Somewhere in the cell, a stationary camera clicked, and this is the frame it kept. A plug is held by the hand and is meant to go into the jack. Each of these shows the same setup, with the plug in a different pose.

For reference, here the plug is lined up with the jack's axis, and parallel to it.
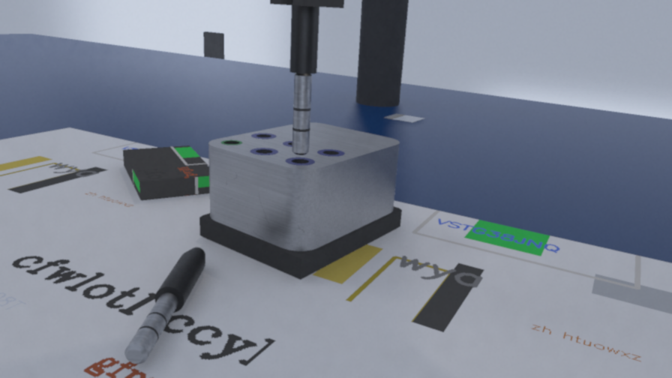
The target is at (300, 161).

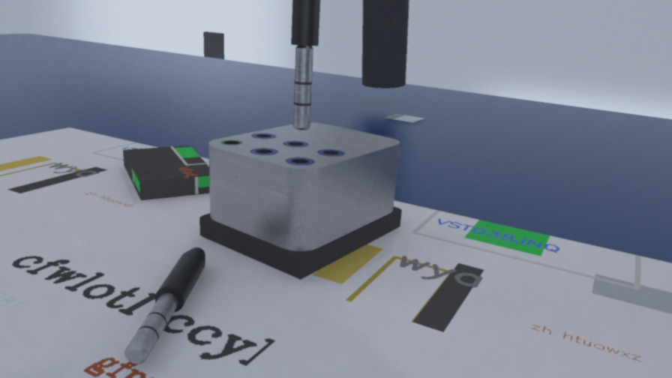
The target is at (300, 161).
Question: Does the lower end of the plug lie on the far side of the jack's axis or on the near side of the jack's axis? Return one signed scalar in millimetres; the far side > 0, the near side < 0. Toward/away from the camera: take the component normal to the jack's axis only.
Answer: 0.0
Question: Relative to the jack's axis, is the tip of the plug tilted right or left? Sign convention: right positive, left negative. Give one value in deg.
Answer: 0
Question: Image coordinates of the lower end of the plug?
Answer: (301, 129)

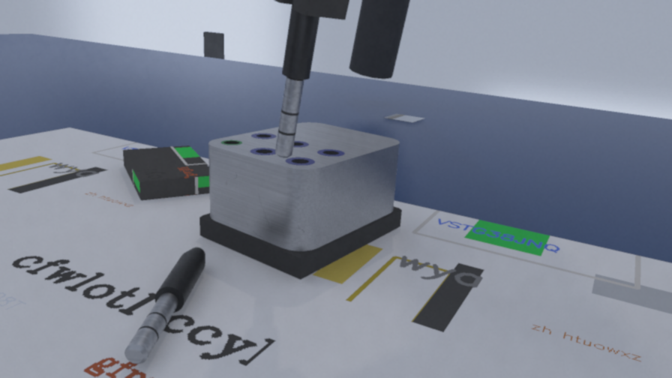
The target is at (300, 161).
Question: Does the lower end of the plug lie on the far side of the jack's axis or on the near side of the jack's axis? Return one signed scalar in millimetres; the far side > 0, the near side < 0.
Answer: -3.6
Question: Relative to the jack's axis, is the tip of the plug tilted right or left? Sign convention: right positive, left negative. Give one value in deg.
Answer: -7
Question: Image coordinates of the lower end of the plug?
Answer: (283, 155)

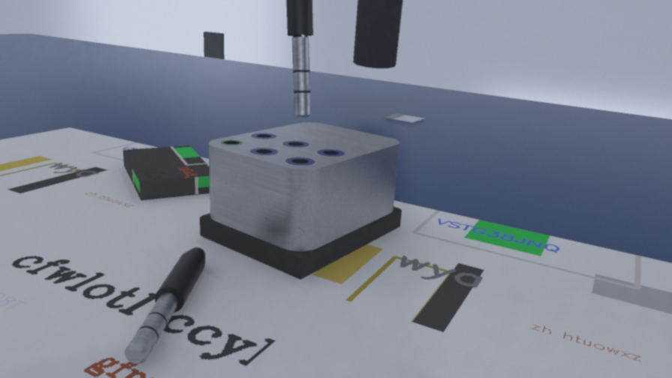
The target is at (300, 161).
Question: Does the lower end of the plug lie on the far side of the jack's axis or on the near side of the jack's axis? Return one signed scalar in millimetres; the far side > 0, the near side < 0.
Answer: +7.1
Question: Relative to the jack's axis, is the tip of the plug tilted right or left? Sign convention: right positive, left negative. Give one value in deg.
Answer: +4
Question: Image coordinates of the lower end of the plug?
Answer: (302, 117)

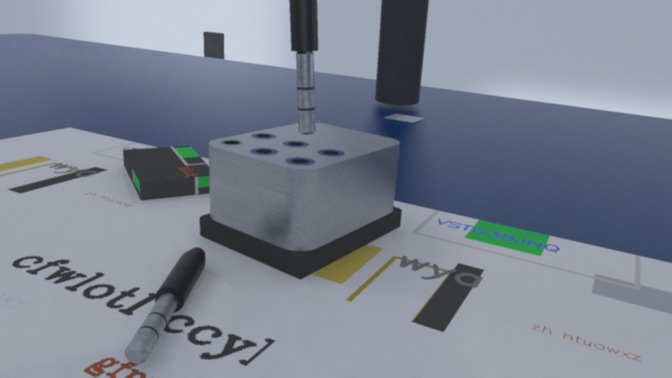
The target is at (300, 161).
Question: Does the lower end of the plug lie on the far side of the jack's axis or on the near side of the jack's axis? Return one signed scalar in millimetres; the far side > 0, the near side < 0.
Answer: +1.2
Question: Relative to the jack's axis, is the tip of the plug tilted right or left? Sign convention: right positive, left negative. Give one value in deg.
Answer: +4
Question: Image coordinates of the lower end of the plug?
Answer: (307, 133)
